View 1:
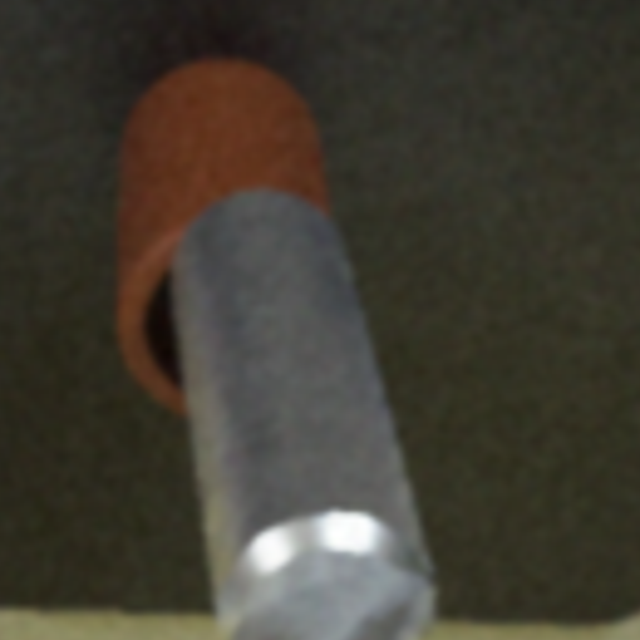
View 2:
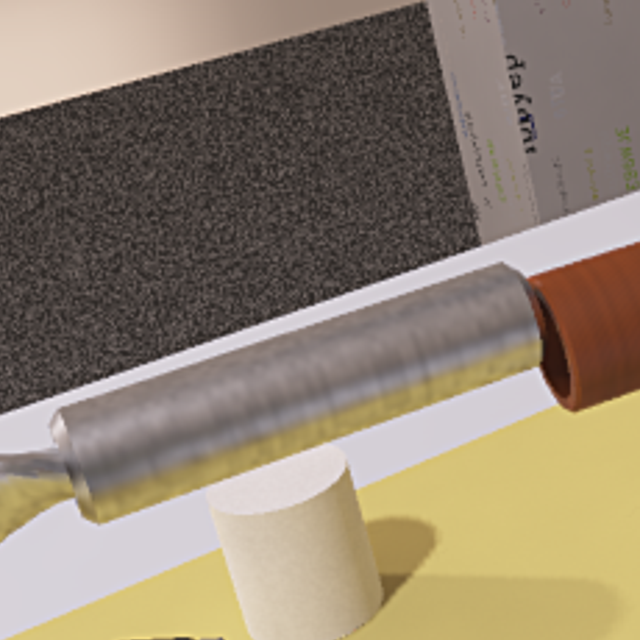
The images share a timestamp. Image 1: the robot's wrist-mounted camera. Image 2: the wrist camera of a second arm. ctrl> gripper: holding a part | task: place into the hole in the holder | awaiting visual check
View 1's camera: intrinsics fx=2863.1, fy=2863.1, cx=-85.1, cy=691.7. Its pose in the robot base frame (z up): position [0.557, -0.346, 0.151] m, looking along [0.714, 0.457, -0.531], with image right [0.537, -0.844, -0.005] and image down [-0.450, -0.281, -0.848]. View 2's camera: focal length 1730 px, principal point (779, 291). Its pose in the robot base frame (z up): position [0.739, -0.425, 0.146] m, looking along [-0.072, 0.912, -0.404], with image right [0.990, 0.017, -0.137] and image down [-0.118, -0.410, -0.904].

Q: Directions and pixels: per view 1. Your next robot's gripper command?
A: Tilt the part's back end 3° left, pivoting on its leading end. Shift the part 2 mm left and 4 mm farther from the camera. Then push it straight in.
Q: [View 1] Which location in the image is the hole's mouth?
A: (230, 324)
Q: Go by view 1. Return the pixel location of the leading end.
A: (257, 265)
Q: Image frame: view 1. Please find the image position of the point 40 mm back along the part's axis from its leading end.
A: (324, 596)
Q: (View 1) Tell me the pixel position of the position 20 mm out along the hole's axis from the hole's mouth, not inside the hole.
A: (240, 475)
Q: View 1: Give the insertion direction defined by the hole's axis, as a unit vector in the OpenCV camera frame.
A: [0.06, -0.53, 0.85]
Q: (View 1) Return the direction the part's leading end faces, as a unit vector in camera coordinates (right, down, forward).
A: [0.02, -0.53, 0.85]
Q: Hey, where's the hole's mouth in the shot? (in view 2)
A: (548, 346)
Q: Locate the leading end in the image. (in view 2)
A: (527, 311)
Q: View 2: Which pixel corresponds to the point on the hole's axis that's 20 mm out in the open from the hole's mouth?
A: (346, 413)
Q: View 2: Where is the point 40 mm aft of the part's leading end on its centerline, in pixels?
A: (95, 461)
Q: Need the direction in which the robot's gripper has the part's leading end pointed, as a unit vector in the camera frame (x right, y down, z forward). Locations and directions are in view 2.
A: [0.86, -0.31, 0.41]
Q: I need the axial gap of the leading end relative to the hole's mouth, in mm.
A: 2 mm
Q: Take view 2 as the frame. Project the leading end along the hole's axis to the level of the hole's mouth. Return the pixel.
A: (543, 306)
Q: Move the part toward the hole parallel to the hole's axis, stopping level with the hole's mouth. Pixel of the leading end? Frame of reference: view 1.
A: (256, 254)
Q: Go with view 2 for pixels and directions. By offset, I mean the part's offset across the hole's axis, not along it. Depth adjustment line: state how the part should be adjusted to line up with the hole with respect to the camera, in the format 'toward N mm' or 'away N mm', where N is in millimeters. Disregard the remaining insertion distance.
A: away 3 mm
